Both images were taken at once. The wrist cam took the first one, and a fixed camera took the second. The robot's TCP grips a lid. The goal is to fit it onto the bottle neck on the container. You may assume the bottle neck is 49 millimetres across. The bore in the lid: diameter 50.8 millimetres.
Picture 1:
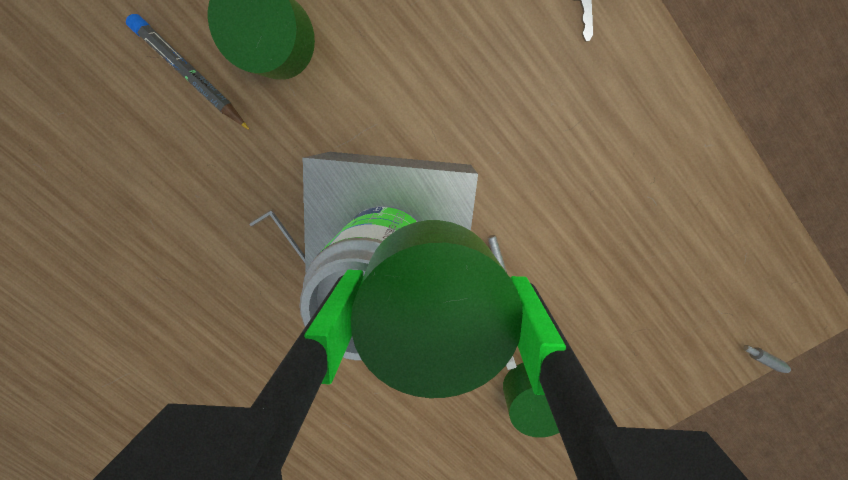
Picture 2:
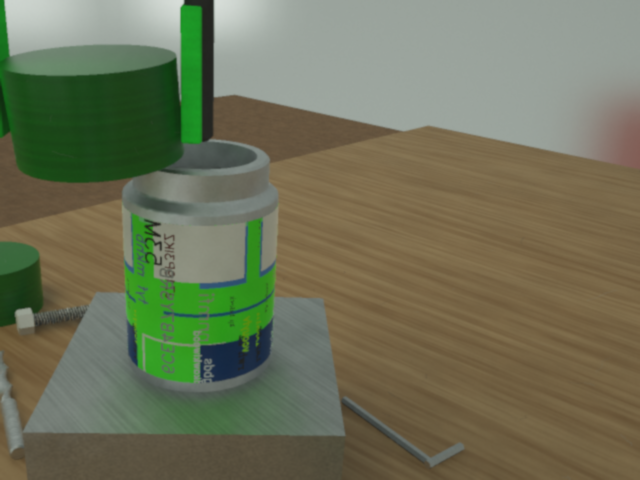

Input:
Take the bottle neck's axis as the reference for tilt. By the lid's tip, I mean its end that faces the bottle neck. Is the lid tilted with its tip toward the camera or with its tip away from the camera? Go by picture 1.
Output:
It's tilted 4° with its tip away from the camera.
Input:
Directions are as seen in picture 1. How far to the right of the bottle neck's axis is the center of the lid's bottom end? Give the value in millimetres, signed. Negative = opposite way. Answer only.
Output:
27
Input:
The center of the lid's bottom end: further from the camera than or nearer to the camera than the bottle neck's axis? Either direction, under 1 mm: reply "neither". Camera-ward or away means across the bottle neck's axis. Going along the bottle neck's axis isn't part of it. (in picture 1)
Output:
nearer
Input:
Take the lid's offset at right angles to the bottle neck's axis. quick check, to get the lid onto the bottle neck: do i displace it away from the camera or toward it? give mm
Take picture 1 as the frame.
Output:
away from the camera, 23 mm
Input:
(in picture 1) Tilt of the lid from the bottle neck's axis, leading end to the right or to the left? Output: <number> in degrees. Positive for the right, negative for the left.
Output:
-3
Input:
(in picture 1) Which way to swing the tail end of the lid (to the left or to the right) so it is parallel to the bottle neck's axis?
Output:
left
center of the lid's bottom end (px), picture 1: [432, 285]
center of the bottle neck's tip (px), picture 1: [356, 313]
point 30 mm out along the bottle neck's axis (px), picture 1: [335, 358]
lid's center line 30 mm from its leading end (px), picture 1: [437, 322]
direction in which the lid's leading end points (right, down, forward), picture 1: [-0.03, -0.26, 0.97]
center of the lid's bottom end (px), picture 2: [103, 155]
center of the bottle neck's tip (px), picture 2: [201, 154]
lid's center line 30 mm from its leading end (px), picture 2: [90, 64]
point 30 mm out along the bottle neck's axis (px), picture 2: [201, 69]
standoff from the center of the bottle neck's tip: 2 mm
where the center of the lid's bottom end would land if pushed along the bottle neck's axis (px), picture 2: [103, 163]
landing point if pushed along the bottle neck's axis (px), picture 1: [432, 282]
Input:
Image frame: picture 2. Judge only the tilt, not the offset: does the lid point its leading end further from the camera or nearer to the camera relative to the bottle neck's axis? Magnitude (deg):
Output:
further, 3 degrees
